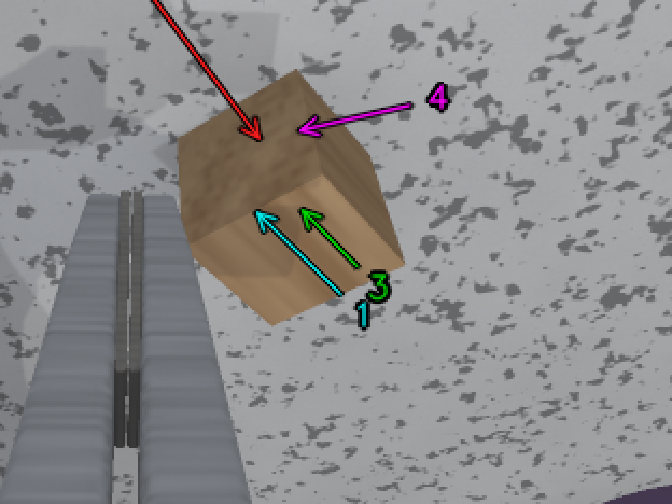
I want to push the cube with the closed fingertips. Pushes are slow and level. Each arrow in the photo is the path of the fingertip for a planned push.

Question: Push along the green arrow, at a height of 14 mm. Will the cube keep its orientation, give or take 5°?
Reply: Yes.
